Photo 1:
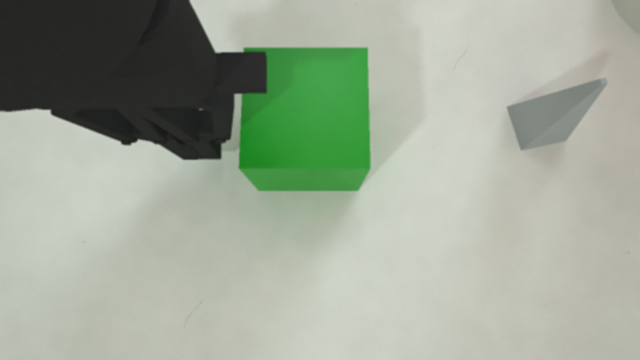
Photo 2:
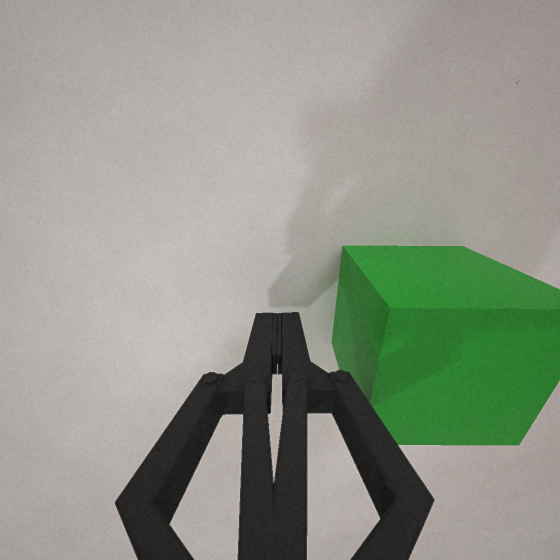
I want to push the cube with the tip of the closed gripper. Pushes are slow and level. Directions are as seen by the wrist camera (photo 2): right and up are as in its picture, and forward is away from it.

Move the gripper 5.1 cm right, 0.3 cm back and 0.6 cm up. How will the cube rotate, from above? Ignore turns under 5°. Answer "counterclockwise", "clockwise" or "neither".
neither

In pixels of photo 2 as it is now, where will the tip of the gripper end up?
[379, 310]

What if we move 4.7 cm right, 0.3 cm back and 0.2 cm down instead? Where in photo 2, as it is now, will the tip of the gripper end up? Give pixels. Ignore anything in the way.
[371, 325]

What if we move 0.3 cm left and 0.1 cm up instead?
[270, 319]

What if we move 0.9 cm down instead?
[277, 340]

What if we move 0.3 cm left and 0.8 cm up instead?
[271, 305]

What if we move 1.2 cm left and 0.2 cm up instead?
[255, 317]

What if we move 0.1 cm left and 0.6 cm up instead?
[276, 309]
